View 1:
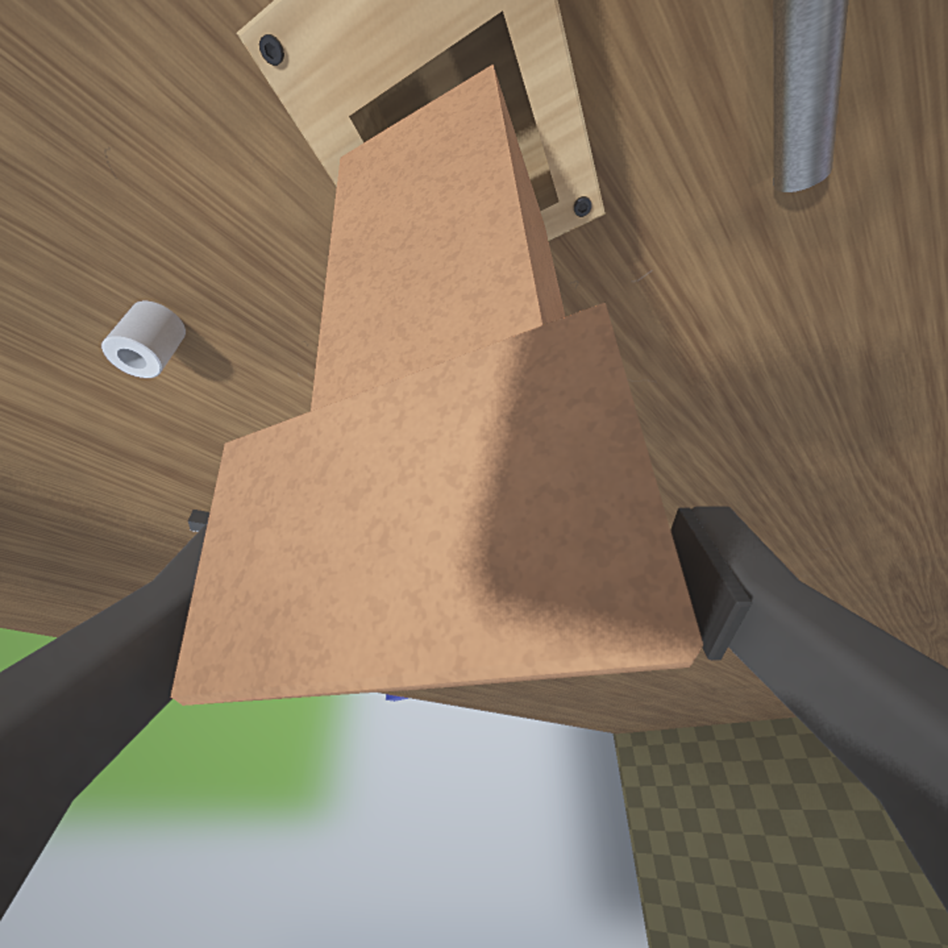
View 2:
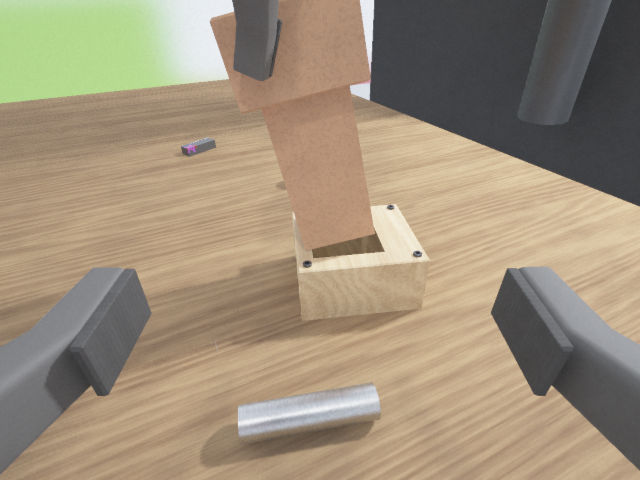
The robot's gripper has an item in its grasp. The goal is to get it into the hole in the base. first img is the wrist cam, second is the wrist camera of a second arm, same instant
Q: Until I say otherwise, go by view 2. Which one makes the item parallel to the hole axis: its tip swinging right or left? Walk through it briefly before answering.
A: Tip at [335, 224]
50 mm back along its center line: [317, 148]
If it were straight, that would be at [335, 145]
The difference has a component of 18.0 px left
At about 1.84 px/mm, that's 18.0 / 1.84 = 9.8 mm
Its rear end leans asin(9.8 / 50) = 11° that way, so its tip points right
Answer: Left
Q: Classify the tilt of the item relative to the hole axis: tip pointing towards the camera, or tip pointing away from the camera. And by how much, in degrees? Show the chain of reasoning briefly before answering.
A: Tip at [335, 224]
50 mm back along its center line: [317, 148]
If it were straight, that would be at [335, 145]
The difference has a component of 0.5 px towards the camera
At about 0.64 px/mm, that's 0.5 / 0.64 = 0.8 mm
Its rear end leans asin(0.8 / 50) = 1° that way, so its tip points away from the camera
Answer: Away, 1°
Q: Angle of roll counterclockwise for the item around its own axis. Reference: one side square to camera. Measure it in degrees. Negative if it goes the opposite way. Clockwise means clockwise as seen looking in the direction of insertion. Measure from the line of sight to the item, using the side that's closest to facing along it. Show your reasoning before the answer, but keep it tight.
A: Across its tip, its midline runs from [303, 232] to [367, 216]
Square to the camera, that would run from [303, 231] to [367, 216]
So it's rolled about 0°
Answer: 0
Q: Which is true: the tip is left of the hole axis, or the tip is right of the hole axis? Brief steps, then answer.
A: Tip at [335, 224], hole at [343, 235]
Gap along the axis ≈ 5.5 mm
Pushed straight in, it lands at [335, 231]
Its miss has a component of 7.8 px left
Scale that way ≈ 1.6 px/mm
Offset = 7.8 / 1.6 = 4.9 mm
Answer: Left
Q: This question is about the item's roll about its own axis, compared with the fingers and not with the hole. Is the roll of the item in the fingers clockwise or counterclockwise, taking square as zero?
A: Counterclockwise
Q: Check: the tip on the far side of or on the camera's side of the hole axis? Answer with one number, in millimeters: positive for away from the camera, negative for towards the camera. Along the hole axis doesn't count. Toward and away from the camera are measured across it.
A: 4.2
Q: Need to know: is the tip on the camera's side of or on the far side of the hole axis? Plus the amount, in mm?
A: Far side, 4.2 mm
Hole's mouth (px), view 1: [461, 162]
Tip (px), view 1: [451, 194]
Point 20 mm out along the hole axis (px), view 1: [459, 192]
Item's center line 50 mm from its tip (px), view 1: [462, 333]
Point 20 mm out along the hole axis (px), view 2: [343, 206]
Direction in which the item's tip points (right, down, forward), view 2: [0.22, 0.80, 0.55]
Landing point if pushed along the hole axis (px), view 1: [452, 186]
